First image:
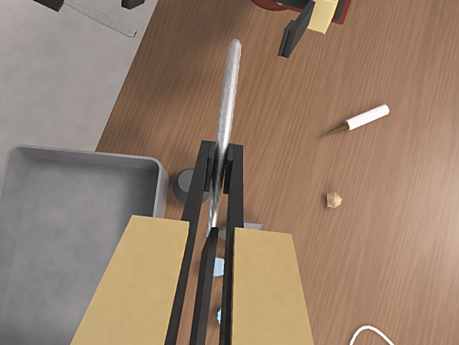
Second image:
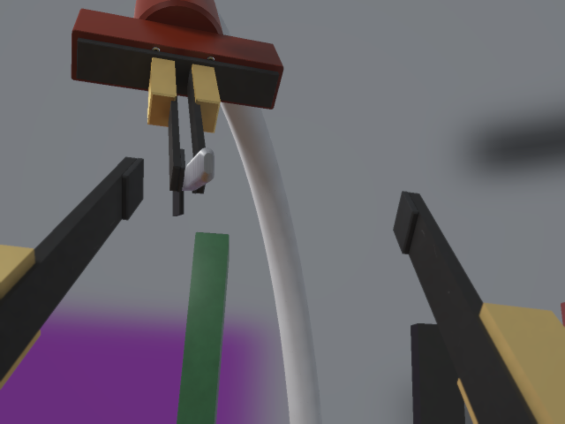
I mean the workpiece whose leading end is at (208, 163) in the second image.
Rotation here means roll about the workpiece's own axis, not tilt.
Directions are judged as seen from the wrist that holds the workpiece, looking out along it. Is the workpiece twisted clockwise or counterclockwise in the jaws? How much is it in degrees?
Clockwise, 5°

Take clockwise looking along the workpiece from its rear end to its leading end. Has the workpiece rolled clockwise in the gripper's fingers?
Yes
